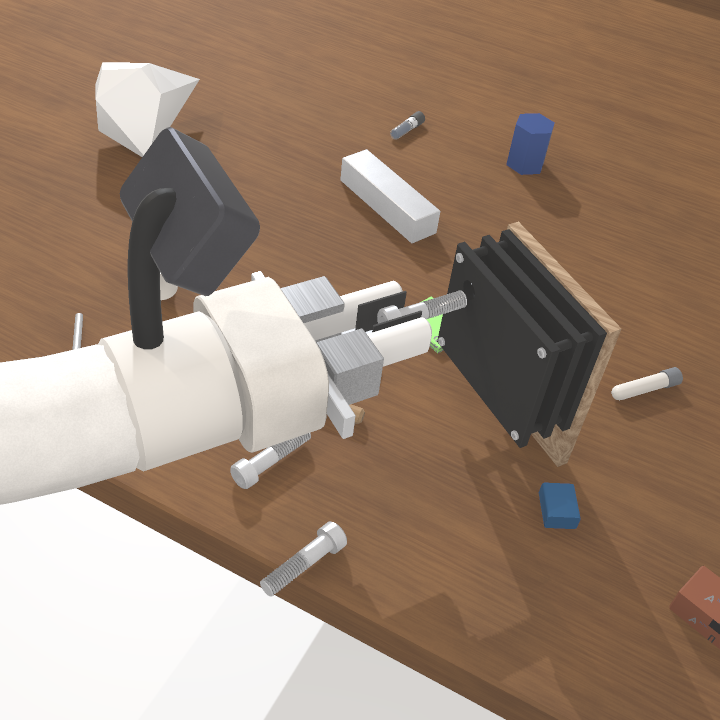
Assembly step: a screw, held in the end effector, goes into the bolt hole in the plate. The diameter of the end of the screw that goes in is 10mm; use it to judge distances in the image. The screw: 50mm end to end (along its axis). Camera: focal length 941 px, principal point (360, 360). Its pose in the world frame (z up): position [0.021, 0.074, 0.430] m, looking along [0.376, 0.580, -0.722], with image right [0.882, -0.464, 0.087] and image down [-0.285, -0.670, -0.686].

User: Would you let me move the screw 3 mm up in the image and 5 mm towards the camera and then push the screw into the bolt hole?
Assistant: Yes. It's already straight, so go ahead.
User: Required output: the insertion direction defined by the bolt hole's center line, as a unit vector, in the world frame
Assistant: [1.00, 0.00, 0.00]
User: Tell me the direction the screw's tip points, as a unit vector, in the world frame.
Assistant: [1.00, 0.00, 0.00]
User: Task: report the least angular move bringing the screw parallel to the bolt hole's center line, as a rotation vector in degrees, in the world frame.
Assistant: [0, 0, 0]
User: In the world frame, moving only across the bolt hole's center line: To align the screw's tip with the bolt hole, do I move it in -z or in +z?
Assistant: +z
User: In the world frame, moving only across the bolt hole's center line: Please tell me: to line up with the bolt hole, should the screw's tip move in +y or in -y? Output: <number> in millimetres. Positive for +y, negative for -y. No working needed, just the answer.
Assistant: 0
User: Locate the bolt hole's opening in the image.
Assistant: (469, 290)
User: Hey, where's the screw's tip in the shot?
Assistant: (462, 298)
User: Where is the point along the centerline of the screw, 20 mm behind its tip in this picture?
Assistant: (431, 308)
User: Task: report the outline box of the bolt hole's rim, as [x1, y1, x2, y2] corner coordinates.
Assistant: [463, 280, 474, 300]
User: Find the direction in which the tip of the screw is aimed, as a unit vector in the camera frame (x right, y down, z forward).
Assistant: [0.88, -0.28, 0.38]
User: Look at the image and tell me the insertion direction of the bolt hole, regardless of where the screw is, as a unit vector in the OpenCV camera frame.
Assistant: [0.88, -0.28, 0.38]
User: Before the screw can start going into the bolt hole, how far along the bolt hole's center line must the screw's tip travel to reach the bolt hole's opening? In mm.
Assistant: 3 mm
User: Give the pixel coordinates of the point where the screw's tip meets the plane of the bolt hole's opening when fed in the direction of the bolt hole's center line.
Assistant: (466, 297)
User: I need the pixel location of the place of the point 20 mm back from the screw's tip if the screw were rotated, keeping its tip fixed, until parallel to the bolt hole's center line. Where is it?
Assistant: (431, 308)
